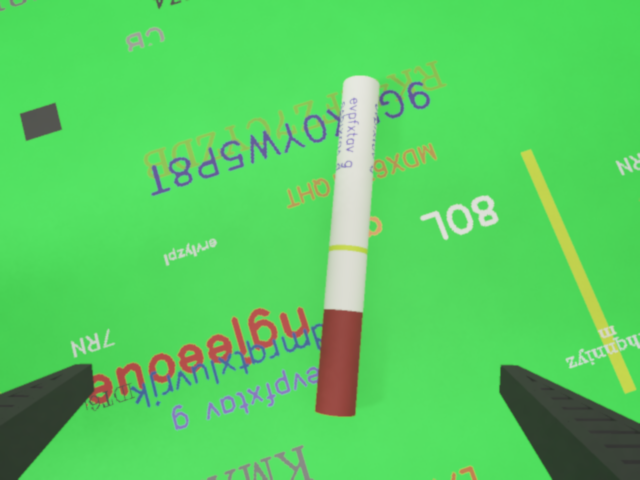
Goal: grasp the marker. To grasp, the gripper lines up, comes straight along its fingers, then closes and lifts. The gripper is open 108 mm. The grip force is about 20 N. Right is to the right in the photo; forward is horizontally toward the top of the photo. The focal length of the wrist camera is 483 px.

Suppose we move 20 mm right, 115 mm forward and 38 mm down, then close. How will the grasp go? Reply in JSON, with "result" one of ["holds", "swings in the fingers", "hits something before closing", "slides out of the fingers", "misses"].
{"result": "misses"}

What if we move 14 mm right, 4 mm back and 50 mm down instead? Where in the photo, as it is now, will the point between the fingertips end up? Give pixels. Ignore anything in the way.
[342, 375]

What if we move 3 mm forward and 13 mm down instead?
[297, 363]
